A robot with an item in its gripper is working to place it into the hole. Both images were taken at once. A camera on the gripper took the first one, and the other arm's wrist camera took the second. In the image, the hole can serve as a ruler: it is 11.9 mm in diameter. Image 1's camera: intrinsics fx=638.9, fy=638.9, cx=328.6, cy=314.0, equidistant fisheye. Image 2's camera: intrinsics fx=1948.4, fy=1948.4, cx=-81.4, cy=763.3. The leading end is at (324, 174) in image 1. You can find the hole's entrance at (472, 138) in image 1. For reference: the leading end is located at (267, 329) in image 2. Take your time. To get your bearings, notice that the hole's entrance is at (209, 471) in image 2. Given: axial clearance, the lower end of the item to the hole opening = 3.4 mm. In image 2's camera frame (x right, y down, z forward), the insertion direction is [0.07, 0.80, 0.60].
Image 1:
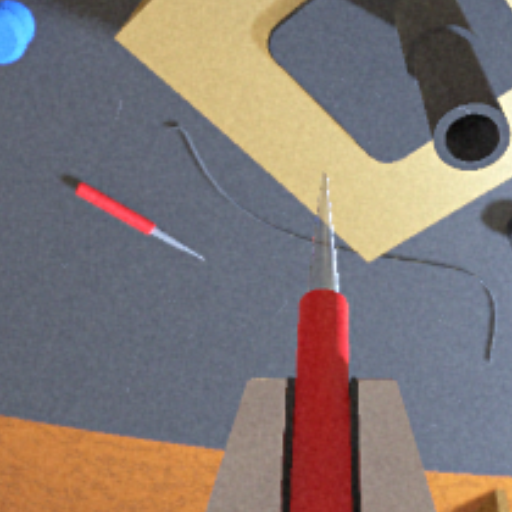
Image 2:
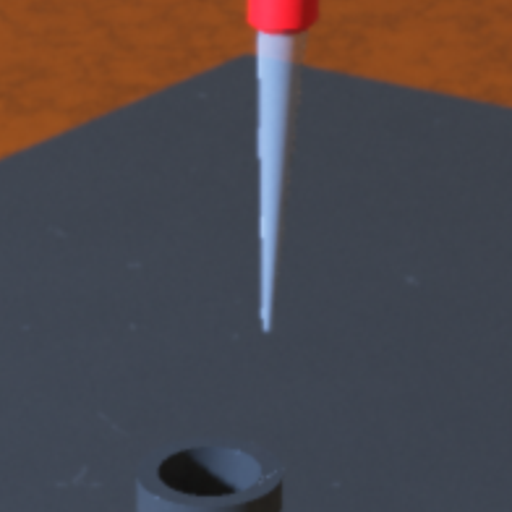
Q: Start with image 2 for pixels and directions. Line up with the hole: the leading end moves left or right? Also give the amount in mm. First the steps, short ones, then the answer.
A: Leading end at (267, 329), hole at (209, 471)
Gap along the axis ≈ 3.4 mm
Pushed straight in, it lands at (266, 353)
Its miss has a component of 54.3 px right
Scale that way ≈ 8.35 px/mm
Offset = 54.3 / 8.35 = 6.5 mm
So: Left, 6.5 mm

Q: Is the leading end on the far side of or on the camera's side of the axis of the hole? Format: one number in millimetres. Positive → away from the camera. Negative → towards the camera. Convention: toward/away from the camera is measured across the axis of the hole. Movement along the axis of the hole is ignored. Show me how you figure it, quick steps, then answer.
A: Image 2: leading end at (267, 329), hole at (209, 471)
Image 1: leading end at (324, 174), hole at (472, 138)
Let g be the gap along the axis, d the offset away from image 2's camera, and s the offset to the right in image 2
s ≈ 6.5 mm
In image 2 it looks 17.7 mm out along the axis: 0.88 g + 0.48 d - 0.01 s = 17.7
In image 1 it looks -31.3 mm across the axis (right is positive): -1.0 d - 0.04 s = -31.3
Solving: g = 3.3 mm, d = 31.0 mm
So: 31.0

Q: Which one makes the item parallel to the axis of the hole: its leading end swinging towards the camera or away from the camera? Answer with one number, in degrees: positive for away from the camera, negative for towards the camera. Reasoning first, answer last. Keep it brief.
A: If it were straight, the item would be seen about 66° from end-on
It's seen about 65° from end-on
Its tail end leans 66 - 65 = 1° towards the camera, so its leading end points away from the camera
So: -1
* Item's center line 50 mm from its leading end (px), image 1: (322, 361)
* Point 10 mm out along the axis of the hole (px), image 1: (481, 164)
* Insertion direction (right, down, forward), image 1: [0.00, -0.73, 0.68]
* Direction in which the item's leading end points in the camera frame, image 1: [0.00, -0.72, 0.69]
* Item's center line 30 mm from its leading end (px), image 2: (279, 91)
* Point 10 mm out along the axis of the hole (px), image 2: (210, 391)
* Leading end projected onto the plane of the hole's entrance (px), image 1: (324, 165)
